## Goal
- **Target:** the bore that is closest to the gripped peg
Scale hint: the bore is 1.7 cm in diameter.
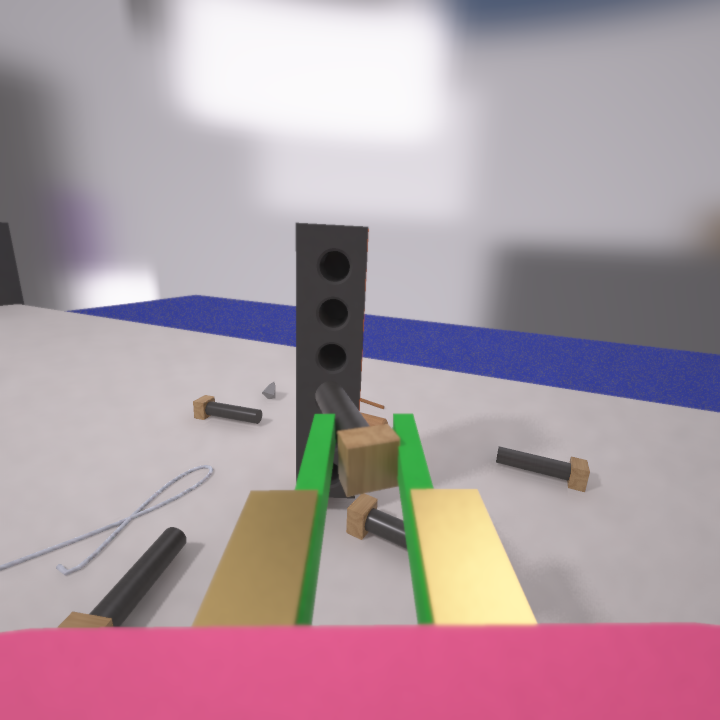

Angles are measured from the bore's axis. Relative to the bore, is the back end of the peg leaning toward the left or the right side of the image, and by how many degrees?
Toward the right side, 16.7 degrees

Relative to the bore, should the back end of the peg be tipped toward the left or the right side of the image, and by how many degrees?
Toward the left side, 16.7 degrees

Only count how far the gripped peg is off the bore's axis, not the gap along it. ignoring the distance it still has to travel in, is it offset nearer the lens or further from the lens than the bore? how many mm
further from the lens, 6.2 mm

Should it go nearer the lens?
Yes

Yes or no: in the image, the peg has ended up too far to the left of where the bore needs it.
No

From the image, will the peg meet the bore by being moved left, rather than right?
Yes

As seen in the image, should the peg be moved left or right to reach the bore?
Left
